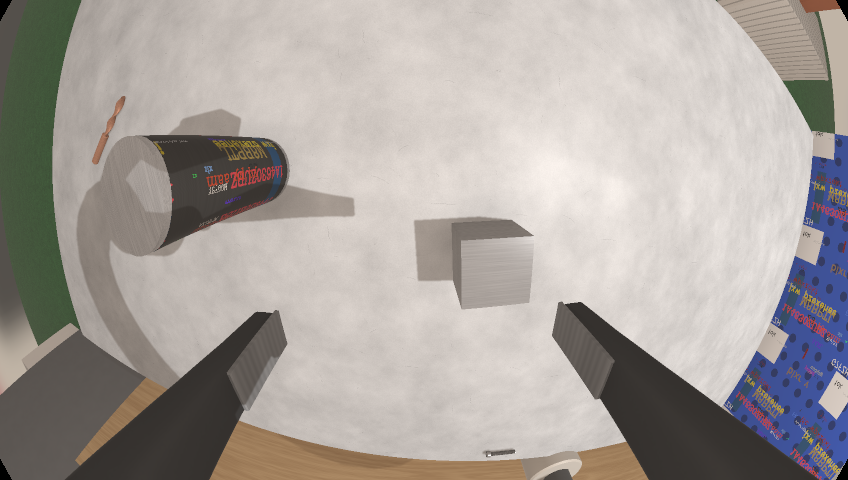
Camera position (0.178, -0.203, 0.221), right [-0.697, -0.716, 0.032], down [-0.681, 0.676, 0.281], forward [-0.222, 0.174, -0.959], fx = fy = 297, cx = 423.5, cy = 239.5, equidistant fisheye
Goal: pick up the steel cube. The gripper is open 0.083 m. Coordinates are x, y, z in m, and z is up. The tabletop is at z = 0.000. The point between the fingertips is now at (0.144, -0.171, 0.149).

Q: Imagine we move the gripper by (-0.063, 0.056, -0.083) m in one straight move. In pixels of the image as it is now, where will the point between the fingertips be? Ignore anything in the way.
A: (422, 364)

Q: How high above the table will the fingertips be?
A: 0.066 m

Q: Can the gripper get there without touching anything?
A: Yes

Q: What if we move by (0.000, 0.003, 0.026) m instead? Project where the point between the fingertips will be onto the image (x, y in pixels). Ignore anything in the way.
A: (411, 404)

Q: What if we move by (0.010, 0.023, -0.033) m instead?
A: (359, 303)

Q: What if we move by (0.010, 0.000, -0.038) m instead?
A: (400, 260)

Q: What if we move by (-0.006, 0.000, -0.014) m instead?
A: (431, 317)
